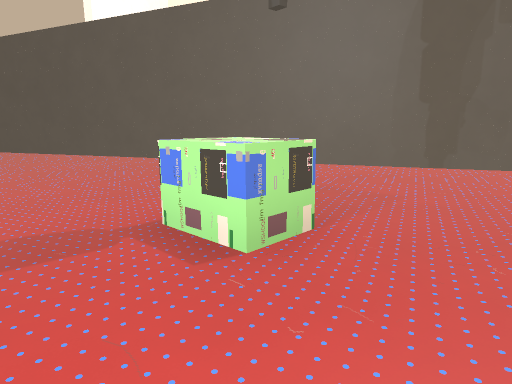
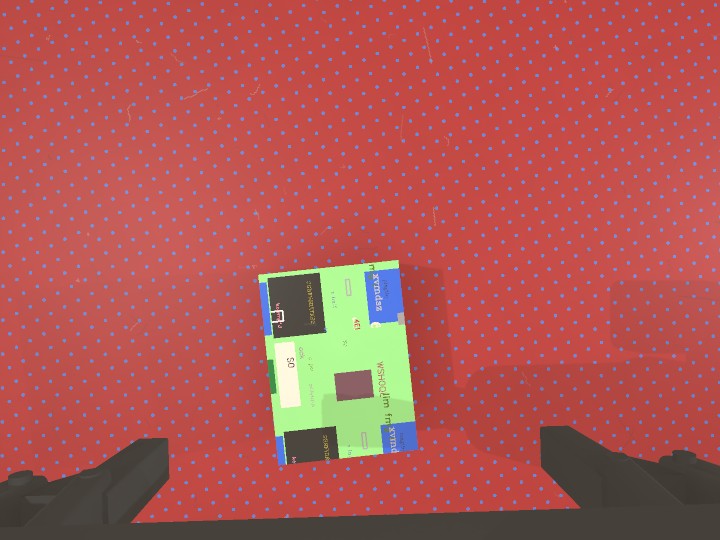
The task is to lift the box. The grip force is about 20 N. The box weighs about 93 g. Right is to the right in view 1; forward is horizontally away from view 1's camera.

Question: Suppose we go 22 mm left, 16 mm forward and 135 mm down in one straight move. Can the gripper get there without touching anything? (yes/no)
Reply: yes
